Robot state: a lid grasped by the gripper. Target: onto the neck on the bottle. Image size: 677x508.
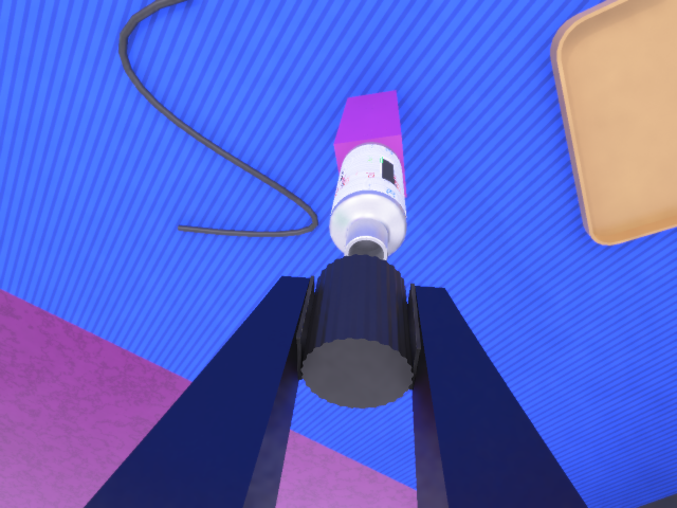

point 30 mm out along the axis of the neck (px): (362, 306)
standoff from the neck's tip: 49 mm
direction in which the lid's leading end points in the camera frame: [0.08, -0.59, 0.80]

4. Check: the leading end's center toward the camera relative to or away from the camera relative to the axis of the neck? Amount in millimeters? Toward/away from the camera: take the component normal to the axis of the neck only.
toward, 22 mm
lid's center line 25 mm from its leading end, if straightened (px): (354, 367)
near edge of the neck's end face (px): (367, 236)
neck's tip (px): (366, 255)
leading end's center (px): (360, 290)

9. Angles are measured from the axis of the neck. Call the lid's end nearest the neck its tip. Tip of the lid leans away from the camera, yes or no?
No
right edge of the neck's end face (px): (388, 256)
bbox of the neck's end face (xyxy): [344, 236, 388, 272]

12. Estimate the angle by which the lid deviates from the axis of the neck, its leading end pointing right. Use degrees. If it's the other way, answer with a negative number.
-1
